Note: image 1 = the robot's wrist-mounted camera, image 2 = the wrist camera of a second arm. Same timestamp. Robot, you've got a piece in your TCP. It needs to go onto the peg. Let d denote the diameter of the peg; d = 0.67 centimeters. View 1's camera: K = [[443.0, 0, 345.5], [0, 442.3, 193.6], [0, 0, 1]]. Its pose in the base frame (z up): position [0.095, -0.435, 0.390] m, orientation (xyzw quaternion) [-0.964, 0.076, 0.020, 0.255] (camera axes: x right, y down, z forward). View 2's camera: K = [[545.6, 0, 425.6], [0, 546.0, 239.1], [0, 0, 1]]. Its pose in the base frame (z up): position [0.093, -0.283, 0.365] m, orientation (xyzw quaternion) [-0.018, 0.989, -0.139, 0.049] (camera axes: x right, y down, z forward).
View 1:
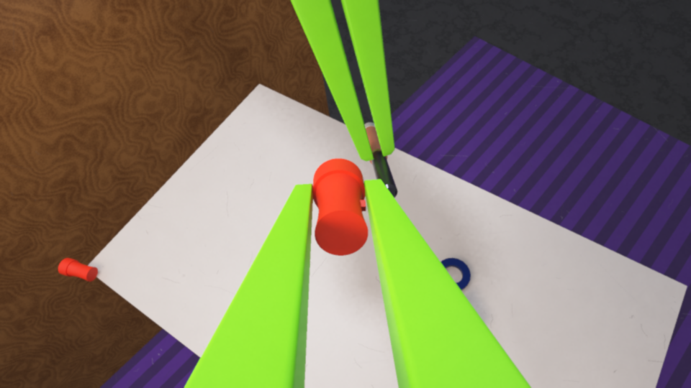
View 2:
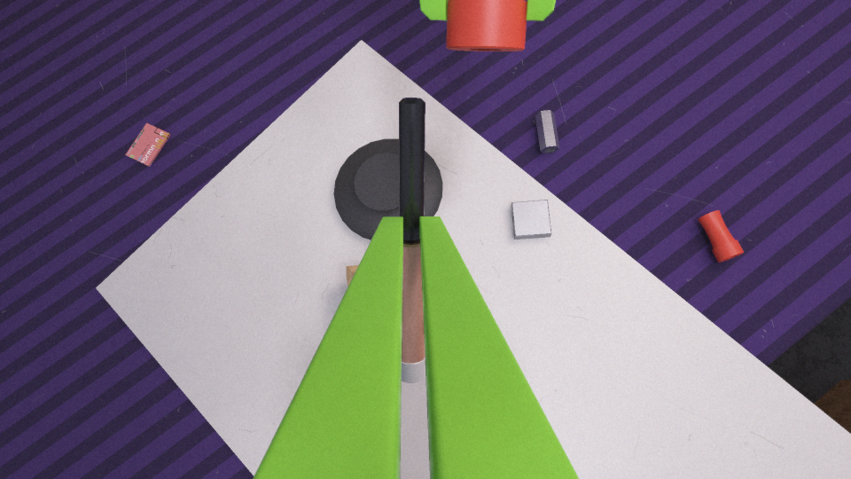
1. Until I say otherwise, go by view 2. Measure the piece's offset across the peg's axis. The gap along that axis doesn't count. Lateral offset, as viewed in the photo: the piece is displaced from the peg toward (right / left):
Right
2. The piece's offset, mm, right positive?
16.8 mm
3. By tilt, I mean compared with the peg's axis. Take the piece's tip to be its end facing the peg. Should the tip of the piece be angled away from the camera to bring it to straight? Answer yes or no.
yes
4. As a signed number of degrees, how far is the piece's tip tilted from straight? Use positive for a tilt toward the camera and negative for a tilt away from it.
+3°
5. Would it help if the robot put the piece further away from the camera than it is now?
Yes
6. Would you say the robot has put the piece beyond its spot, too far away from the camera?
No
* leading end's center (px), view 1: x=338, y=180
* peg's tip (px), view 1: x=389, y=193
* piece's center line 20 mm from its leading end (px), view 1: x=339, y=210
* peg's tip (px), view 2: x=412, y=98
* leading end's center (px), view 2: x=485, y=49
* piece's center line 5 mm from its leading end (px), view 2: x=486, y=25
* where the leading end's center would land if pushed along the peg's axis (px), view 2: x=482, y=104
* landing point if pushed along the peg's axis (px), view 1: x=337, y=168
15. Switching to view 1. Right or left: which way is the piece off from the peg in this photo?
It's off to the left.
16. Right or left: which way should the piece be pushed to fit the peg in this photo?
It should be pushed to the right.
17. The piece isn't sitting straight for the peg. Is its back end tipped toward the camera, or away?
Away
